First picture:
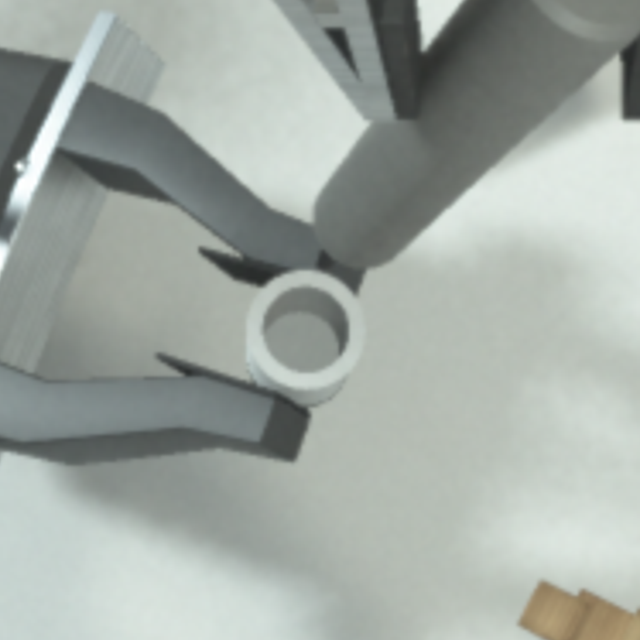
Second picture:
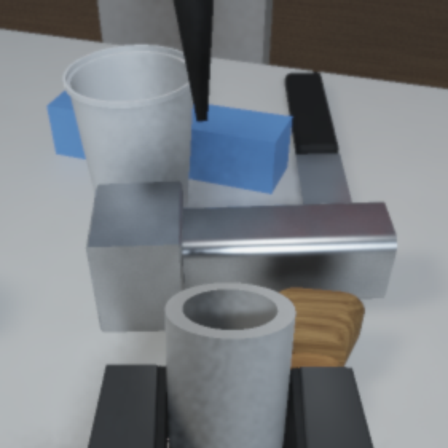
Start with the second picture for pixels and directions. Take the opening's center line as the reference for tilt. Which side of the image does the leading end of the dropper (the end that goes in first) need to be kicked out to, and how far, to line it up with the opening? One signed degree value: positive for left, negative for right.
5°

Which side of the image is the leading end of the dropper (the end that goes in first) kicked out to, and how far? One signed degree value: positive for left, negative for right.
-5°

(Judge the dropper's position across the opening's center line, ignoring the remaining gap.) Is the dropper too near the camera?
Yes

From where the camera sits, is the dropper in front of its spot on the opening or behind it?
in front

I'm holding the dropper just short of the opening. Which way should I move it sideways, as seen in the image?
Right.

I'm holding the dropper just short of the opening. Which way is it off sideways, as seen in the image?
Left.

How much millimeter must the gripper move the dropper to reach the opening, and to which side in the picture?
4.8 mm to the right

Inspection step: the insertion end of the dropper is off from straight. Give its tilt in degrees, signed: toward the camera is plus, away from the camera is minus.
8°

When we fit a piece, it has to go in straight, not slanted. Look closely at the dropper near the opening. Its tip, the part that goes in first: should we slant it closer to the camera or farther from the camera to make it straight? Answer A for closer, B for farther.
B
